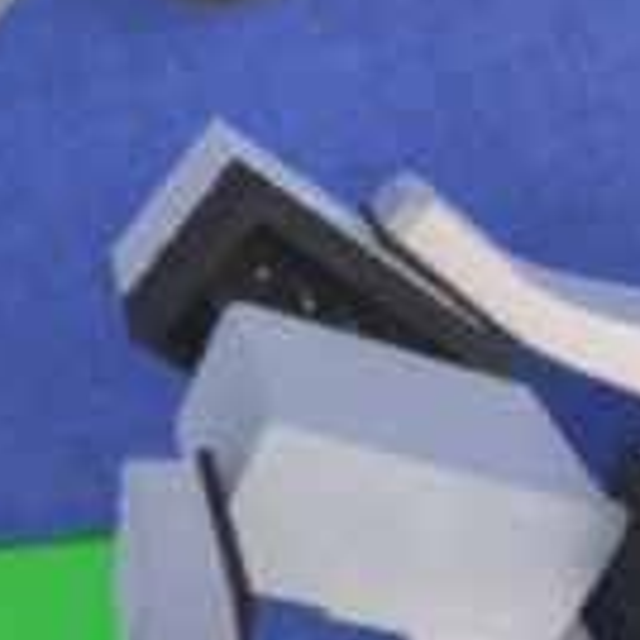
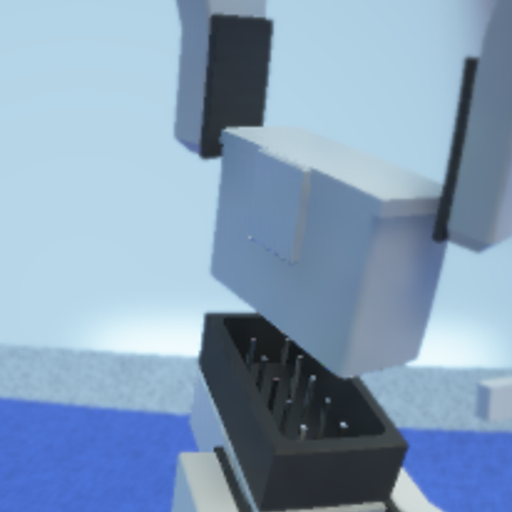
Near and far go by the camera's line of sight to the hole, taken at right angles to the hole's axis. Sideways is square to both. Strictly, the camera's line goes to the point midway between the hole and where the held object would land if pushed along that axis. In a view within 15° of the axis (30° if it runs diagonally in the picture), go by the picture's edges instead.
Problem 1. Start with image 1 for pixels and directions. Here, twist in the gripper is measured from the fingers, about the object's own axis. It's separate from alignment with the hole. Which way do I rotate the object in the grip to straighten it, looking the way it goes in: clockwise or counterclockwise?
counterclockwise
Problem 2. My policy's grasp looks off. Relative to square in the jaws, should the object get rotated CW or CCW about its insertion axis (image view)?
CCW
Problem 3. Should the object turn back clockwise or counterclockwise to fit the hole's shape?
clockwise
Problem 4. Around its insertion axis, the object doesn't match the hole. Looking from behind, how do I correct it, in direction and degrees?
Clockwise by 16°
